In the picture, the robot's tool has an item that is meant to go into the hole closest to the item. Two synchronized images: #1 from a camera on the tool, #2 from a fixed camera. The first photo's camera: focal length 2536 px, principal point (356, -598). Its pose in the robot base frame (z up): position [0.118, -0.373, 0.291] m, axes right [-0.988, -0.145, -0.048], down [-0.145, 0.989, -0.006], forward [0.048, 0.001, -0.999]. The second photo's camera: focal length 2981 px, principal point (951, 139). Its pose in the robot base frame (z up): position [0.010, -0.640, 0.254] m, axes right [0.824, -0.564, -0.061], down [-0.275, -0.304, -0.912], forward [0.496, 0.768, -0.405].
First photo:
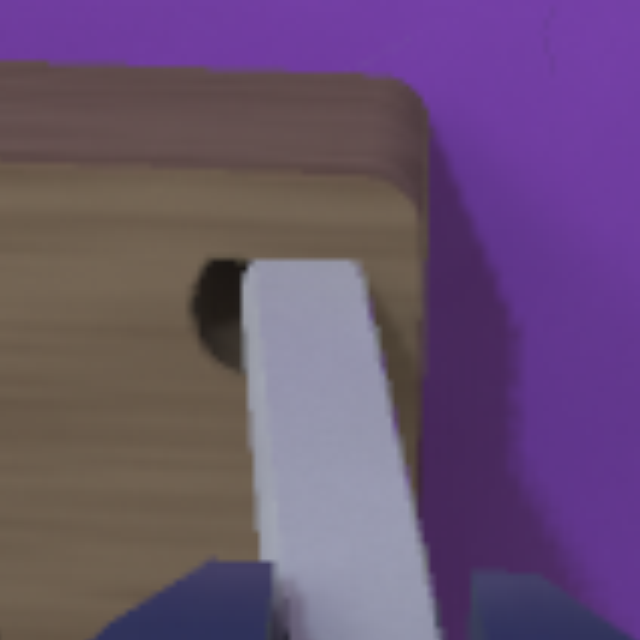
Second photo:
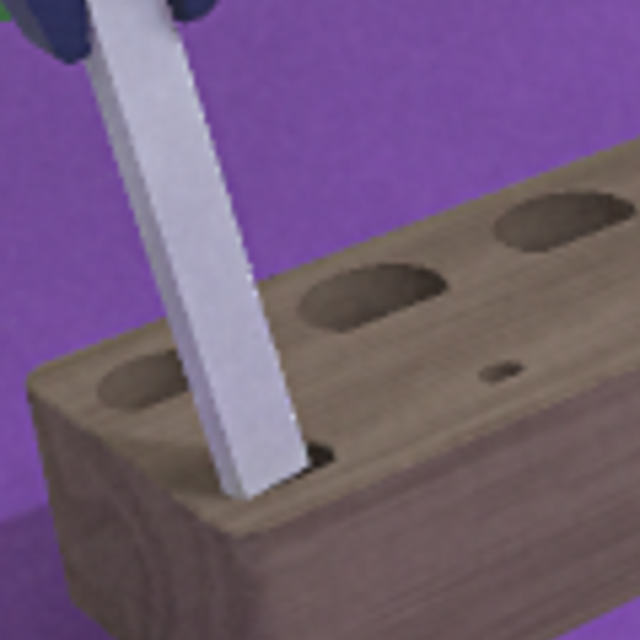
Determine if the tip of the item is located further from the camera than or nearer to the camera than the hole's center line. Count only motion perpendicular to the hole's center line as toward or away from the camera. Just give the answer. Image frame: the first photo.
nearer
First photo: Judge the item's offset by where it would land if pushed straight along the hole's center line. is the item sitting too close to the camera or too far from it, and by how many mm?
too close to the camera, 2.3 mm
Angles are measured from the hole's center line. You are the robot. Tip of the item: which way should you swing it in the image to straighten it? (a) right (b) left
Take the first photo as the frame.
a
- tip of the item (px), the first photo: (304, 296)
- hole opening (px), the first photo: (264, 308)
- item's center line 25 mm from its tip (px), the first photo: (319, 399)
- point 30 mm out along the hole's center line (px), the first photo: (234, 437)
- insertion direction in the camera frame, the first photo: [0.05, 0.01, 1.00]
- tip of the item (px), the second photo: (265, 473)
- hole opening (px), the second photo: (284, 464)
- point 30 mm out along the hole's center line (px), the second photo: (250, 269)
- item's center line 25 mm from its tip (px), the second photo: (217, 319)
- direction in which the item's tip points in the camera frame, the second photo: [0.15, 0.87, 0.47]
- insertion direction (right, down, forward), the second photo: [0.06, 0.91, 0.41]
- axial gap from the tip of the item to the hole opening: 0.9 mm
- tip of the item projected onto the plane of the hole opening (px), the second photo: (266, 479)
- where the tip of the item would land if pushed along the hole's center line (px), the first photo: (304, 293)
